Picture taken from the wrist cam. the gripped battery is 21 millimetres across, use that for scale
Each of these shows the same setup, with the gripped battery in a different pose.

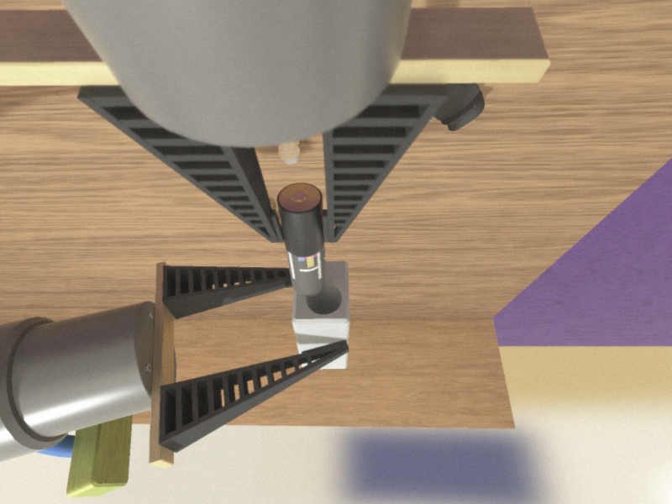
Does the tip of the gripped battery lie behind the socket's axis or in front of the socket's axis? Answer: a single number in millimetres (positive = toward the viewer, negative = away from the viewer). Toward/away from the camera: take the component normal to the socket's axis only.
-12.5
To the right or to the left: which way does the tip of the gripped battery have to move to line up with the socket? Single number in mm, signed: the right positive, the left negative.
8.0
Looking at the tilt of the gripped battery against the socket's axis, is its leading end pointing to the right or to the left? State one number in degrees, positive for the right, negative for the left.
0
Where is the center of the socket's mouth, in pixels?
(324, 298)

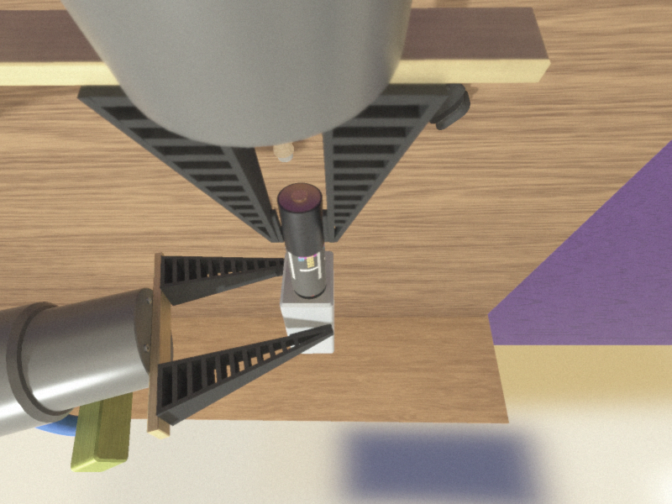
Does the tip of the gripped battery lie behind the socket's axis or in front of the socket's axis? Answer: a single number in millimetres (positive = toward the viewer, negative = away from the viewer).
3.6
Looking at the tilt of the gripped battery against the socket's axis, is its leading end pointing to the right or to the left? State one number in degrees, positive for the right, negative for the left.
0
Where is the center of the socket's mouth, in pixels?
(309, 284)

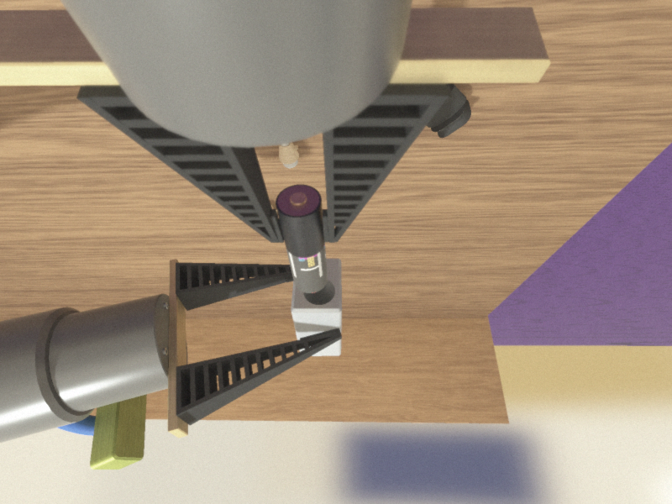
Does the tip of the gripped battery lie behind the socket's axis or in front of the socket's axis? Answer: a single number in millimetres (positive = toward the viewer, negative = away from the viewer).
3.4
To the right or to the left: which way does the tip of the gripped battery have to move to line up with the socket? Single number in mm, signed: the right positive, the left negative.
4.8
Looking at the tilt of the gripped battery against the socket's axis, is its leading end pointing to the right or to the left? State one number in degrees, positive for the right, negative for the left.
1
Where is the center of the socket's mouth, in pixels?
(319, 291)

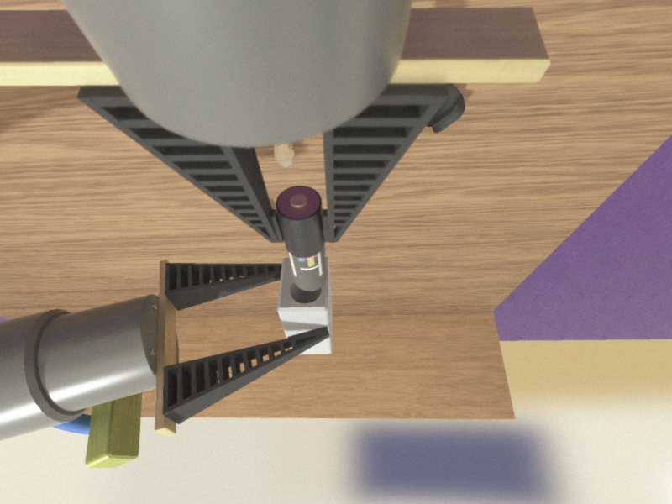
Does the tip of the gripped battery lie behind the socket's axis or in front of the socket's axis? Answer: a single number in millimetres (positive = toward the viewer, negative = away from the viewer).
3.8
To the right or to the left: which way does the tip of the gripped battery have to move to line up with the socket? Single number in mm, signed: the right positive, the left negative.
-4.5
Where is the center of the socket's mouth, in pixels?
(305, 289)
